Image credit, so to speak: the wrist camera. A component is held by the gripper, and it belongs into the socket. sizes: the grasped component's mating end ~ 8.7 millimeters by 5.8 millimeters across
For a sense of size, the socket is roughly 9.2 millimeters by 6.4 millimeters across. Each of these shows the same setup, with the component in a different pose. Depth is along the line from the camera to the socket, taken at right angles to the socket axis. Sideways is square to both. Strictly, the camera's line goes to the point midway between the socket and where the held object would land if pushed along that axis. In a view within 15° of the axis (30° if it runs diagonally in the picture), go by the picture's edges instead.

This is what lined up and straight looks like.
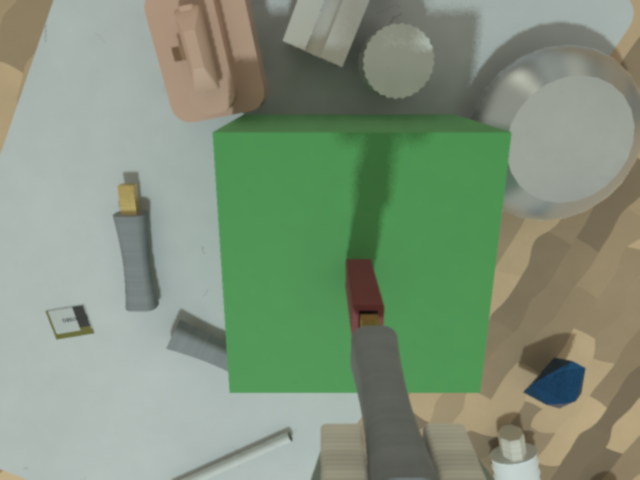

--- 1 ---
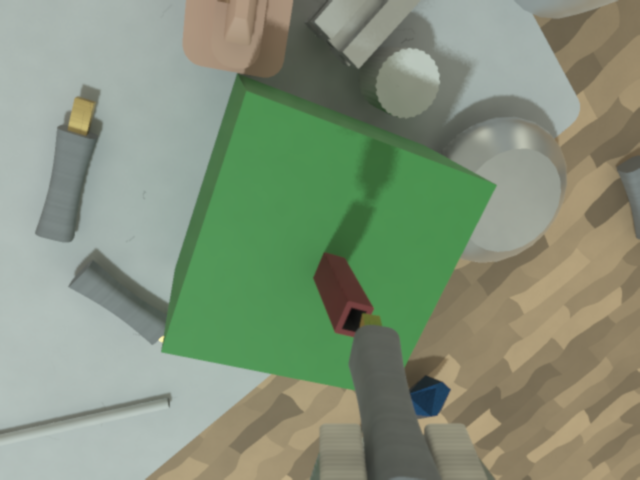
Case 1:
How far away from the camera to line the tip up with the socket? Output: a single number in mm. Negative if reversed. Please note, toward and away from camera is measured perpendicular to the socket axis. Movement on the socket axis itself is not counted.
3.5
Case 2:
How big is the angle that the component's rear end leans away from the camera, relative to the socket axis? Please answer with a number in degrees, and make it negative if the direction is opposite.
-8
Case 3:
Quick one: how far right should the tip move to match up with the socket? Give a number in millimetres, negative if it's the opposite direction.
-3.6
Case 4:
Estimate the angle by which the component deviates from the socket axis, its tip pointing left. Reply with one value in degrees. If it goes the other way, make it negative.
-8
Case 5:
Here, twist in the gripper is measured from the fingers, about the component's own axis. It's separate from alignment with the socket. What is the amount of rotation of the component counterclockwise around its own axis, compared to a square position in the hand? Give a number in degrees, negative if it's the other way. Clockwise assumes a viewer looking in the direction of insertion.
-9
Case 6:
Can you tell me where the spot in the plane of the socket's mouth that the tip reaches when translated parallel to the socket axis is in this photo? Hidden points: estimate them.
[359, 308]

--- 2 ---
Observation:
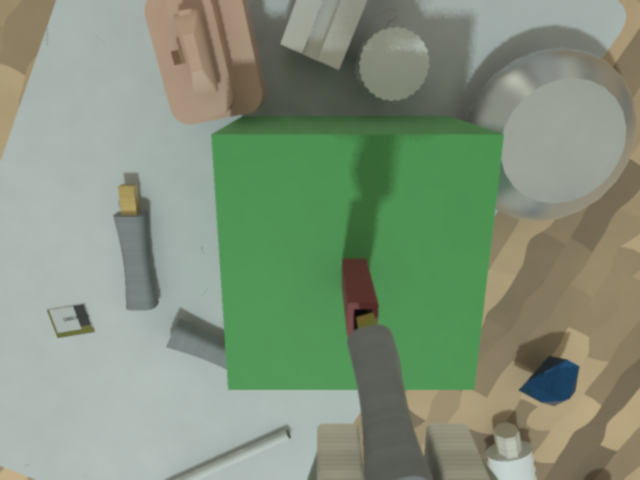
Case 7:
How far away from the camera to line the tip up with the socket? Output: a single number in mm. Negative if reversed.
1.0
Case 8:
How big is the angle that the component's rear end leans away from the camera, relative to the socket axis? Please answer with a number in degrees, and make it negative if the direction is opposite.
0
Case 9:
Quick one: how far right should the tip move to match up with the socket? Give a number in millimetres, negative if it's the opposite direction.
-1.6
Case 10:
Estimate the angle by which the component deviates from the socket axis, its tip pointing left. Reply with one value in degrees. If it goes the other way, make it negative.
0
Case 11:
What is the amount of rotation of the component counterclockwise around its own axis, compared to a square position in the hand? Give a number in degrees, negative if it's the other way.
18
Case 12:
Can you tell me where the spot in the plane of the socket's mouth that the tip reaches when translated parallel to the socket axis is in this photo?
[366, 317]

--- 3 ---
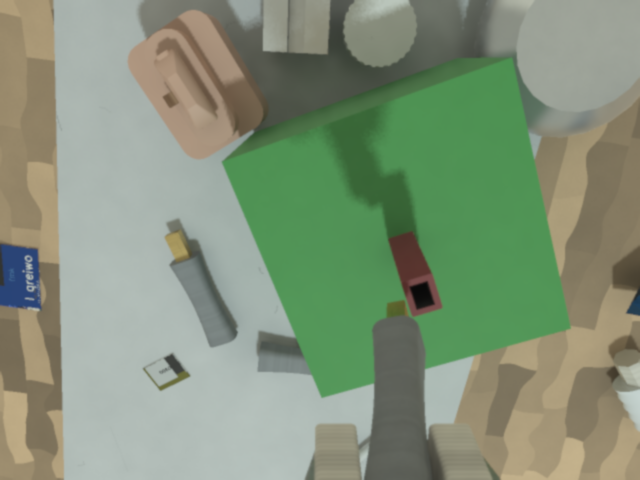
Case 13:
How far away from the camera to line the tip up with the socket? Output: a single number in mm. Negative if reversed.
-1.8
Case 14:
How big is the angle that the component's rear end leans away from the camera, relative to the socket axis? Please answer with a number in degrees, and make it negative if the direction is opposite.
2
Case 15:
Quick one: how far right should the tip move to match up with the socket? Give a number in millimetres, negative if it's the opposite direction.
8.9
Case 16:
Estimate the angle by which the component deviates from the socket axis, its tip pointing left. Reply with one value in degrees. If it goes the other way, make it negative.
-8
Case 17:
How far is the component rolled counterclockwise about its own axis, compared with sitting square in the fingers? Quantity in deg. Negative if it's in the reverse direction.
17
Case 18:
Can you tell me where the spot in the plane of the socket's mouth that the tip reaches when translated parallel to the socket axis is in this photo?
[397, 307]

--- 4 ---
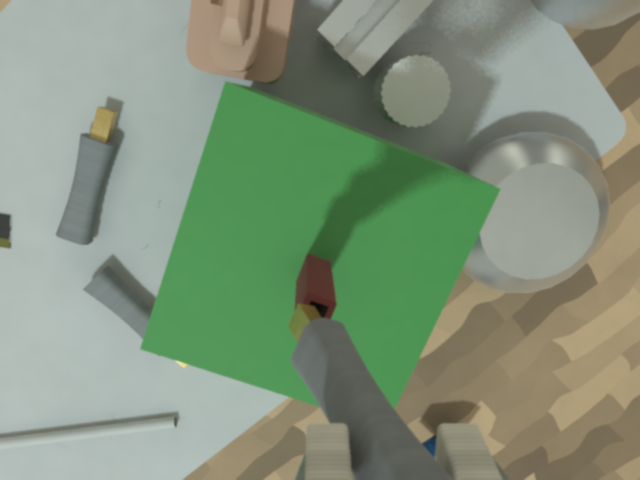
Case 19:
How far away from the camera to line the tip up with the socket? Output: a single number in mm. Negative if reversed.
1.2
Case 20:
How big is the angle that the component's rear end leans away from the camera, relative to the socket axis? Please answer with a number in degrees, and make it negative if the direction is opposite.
9
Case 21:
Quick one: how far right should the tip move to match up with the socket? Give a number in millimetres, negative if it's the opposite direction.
4.6
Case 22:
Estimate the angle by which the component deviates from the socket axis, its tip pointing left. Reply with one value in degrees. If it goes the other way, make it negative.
19
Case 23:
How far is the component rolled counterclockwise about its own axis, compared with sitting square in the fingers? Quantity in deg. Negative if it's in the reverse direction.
-25
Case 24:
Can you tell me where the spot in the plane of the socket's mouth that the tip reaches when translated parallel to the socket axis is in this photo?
[301, 312]

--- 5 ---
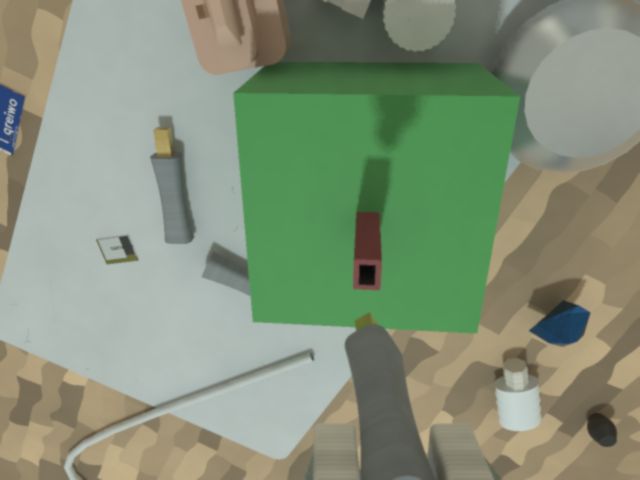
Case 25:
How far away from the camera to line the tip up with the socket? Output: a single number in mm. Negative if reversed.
-2.7
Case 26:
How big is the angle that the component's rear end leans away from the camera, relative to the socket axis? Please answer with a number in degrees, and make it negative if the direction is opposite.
-9
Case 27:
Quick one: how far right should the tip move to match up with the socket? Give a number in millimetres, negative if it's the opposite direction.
-0.4
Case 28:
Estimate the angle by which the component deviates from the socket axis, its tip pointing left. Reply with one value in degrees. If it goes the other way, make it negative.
6
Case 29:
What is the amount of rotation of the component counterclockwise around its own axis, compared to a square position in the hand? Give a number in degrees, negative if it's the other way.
32
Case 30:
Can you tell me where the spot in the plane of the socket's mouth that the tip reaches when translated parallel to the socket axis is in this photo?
[368, 281]

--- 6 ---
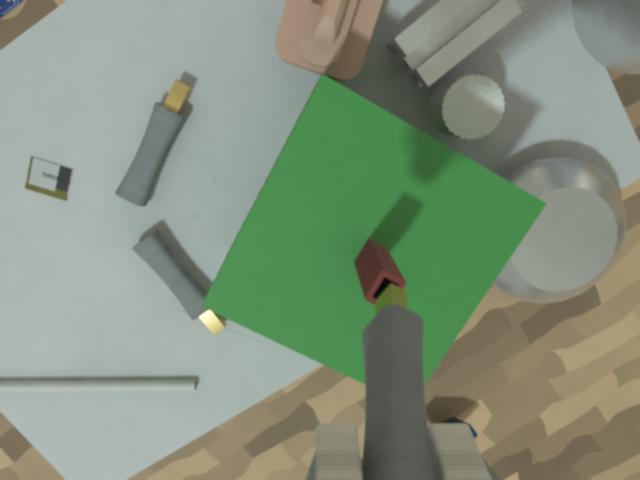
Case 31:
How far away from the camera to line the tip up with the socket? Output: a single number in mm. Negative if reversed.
8.0
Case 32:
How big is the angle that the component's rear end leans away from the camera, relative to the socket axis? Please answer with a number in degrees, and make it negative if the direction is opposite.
11
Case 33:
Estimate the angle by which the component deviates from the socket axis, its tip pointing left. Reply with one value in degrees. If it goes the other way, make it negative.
-13
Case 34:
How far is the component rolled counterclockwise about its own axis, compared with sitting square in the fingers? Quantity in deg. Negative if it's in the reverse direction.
-31
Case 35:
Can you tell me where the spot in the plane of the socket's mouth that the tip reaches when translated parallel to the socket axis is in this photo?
[380, 271]

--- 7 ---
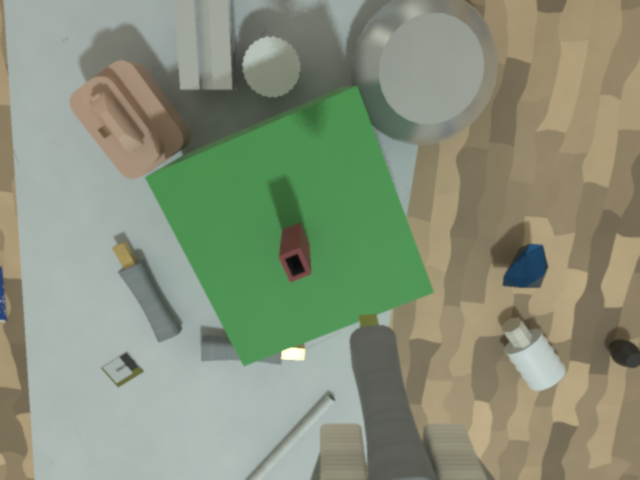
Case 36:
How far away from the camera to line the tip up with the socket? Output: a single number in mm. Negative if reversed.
-4.1
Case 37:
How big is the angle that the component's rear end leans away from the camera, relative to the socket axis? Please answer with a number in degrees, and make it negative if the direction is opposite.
1
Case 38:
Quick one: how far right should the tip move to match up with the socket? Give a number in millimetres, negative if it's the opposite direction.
-24.7
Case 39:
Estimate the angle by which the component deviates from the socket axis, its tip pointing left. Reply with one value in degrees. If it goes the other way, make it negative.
-2
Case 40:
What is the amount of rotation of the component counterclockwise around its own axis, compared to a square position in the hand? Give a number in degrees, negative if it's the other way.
6
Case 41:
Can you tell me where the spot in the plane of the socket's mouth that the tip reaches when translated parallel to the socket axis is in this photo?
[351, 266]
